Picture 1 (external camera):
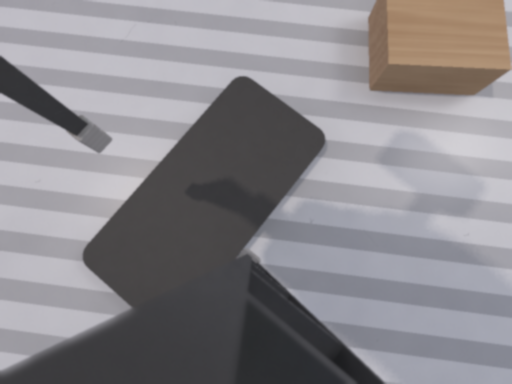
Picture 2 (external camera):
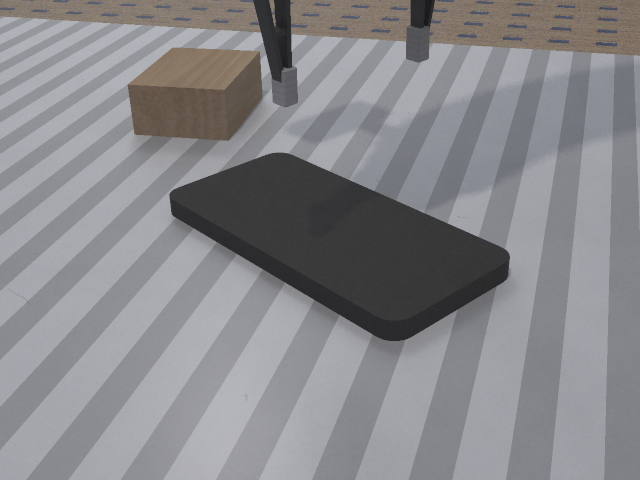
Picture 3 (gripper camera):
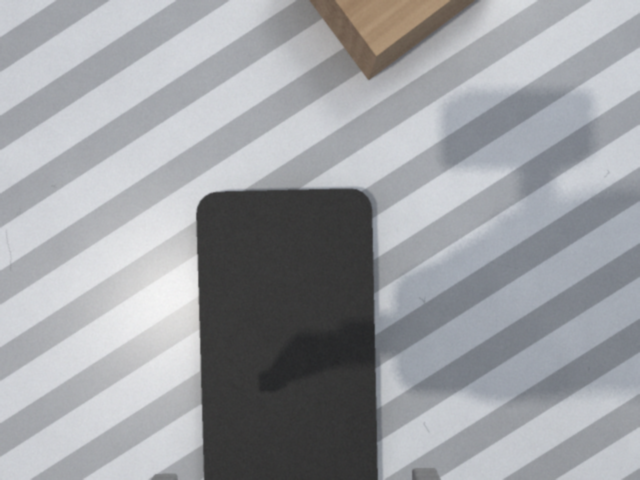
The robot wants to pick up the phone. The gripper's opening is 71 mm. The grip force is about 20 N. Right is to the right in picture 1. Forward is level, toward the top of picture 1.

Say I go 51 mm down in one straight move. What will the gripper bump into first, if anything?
Nothing
